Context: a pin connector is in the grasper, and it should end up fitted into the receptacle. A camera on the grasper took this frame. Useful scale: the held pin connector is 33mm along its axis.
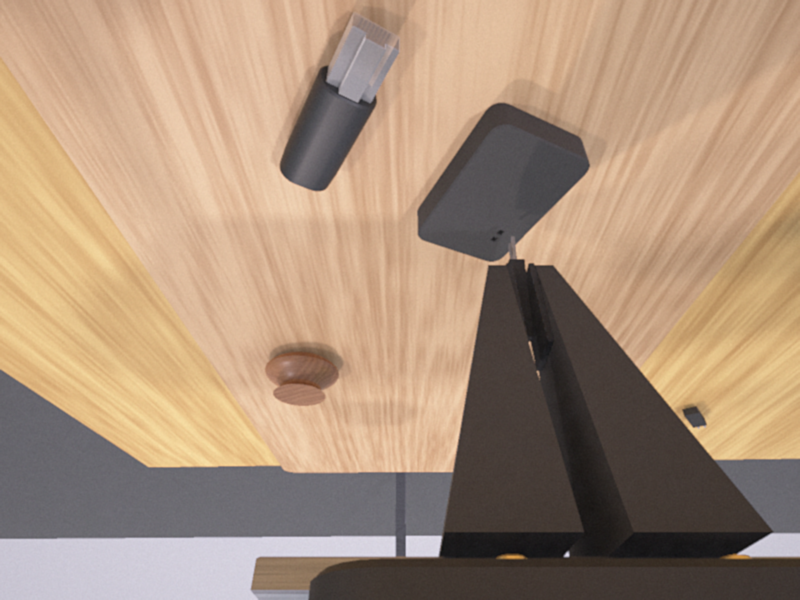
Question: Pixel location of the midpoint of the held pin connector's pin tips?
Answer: (511, 240)

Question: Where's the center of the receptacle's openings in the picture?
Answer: (497, 236)

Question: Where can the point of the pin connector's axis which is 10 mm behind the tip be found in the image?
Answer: (514, 269)

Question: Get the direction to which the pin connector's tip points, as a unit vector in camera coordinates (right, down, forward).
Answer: [0.00, -0.91, 0.42]

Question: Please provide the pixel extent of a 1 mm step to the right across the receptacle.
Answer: 3.2

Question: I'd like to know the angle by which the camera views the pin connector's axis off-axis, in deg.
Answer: 59

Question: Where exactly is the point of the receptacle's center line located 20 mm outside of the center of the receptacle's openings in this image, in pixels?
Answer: (505, 286)

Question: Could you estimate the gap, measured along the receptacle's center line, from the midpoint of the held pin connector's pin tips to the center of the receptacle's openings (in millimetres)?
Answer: 6.7

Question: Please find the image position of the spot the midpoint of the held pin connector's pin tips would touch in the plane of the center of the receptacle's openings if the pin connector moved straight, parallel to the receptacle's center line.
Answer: (508, 224)

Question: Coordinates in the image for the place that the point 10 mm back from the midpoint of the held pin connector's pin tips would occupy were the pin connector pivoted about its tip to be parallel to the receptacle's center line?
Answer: (515, 266)

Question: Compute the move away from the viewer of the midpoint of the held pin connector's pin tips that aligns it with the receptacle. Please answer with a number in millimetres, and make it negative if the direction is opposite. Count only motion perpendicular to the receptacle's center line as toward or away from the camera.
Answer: 4.4

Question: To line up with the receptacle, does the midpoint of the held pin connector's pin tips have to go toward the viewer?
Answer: No

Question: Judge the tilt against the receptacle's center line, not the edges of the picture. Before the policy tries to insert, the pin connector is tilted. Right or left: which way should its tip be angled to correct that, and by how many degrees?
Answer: Left, 3 degrees

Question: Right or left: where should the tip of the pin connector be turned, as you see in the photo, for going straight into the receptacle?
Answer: left

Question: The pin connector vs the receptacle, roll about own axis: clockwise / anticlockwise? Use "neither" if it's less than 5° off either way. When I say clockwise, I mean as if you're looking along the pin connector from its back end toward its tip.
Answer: Anticlockwise

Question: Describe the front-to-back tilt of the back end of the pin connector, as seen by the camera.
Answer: Leaning away from the camera

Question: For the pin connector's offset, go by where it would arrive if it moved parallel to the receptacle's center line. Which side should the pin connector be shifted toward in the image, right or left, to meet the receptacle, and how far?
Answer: Left, 3.9 mm

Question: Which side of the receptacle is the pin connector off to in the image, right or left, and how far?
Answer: Right, 3.9 mm

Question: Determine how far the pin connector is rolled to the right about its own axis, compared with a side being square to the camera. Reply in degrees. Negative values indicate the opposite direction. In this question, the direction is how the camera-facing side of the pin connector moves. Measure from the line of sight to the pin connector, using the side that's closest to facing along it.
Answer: 14
